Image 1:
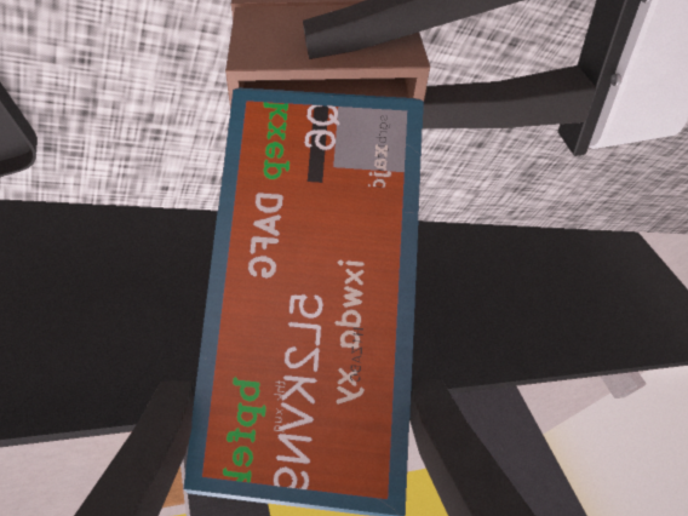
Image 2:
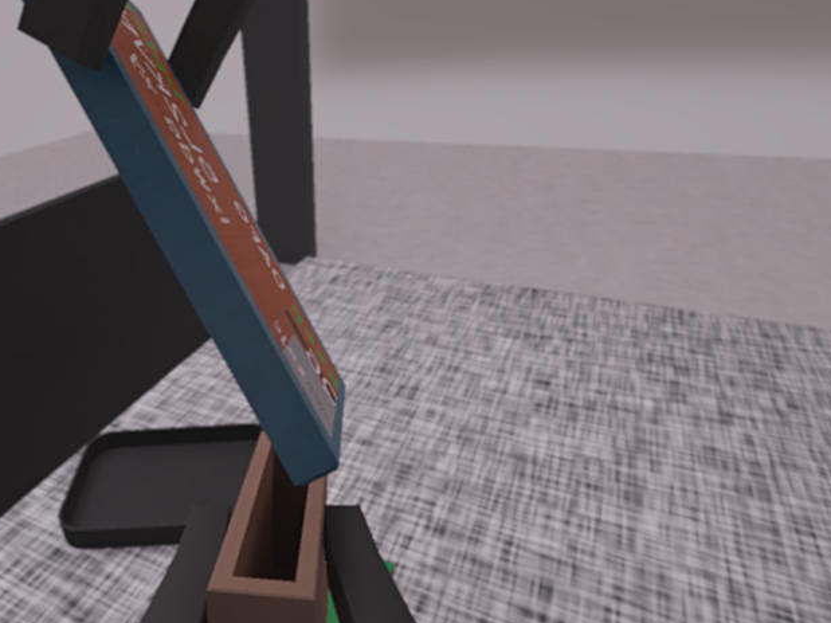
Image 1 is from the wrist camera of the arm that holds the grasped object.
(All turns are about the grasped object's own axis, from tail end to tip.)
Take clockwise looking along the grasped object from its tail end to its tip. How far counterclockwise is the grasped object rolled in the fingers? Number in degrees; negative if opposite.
3
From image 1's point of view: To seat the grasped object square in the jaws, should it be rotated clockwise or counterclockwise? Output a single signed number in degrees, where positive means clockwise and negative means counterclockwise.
3
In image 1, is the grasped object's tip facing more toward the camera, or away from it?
Away
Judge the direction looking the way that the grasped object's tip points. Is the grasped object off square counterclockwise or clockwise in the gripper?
Counterclockwise
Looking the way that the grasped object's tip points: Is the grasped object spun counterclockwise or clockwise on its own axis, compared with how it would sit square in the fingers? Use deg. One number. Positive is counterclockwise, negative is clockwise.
3
